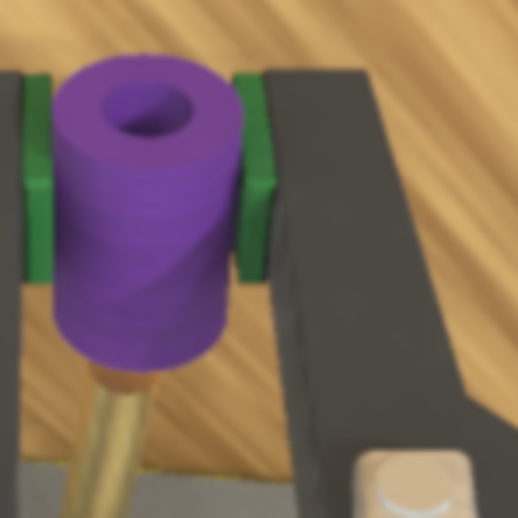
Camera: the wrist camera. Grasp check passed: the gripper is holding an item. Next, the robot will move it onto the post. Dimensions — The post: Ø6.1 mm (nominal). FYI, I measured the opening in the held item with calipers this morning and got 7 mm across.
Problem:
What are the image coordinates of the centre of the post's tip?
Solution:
(123, 368)
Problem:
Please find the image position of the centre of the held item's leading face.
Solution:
(139, 312)
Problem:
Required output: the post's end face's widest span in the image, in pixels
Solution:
73
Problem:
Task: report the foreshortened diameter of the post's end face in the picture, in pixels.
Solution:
51
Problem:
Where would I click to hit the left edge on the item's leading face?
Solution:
(53, 302)
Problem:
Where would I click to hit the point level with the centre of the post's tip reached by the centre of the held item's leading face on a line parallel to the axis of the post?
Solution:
(127, 373)
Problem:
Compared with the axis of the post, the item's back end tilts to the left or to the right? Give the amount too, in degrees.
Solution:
7° left
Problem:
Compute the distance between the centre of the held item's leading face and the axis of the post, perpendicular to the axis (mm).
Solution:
0.6
